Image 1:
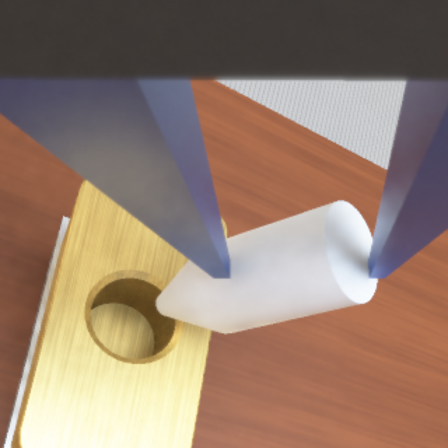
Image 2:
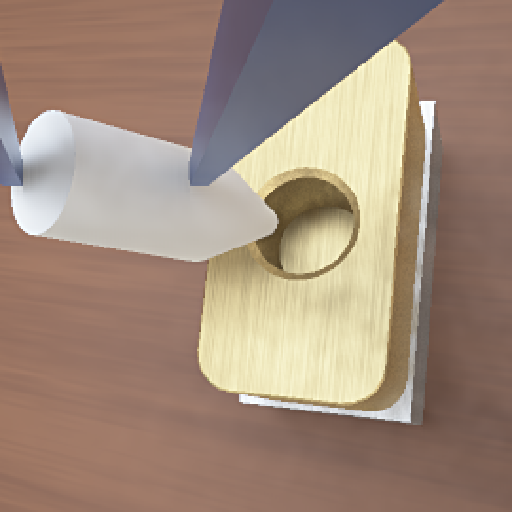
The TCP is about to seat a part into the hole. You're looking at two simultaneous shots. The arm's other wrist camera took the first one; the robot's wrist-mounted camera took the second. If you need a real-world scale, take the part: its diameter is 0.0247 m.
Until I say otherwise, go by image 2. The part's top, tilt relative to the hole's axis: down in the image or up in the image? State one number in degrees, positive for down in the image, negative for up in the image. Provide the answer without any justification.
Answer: 1
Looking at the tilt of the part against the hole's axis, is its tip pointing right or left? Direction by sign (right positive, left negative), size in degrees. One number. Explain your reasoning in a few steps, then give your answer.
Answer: Tip at (268, 223)
50 mm back along its center line: (102, 186)
If it were straight, that would be at (198, 155)
The difference has a component of 110.0 px left
At about 4.68 px/mm, that's 110.0 / 4.68 = 23.5 mm
Its top leans asin(23.5 / 50) = 28° that way, so its tip points right
Answer: 28
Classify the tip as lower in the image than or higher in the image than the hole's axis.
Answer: Lower
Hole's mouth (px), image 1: (135, 316)
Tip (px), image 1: (164, 305)
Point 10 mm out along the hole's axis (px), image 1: (143, 307)
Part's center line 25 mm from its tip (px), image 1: (227, 287)
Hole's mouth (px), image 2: (300, 223)
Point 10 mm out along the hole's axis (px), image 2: (291, 212)
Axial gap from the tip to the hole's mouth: 9.3 mm
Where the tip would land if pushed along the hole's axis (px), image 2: (277, 232)
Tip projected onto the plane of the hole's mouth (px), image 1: (156, 313)
